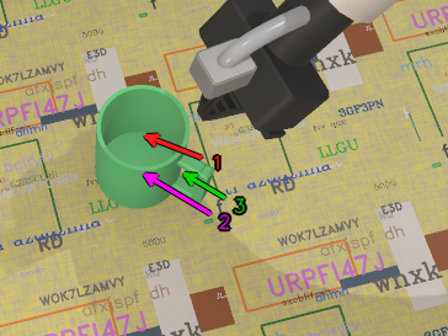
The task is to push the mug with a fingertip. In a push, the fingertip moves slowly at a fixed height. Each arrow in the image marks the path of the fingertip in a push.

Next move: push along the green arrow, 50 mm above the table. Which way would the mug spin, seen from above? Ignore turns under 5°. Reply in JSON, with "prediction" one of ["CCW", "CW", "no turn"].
{"prediction": "no turn"}
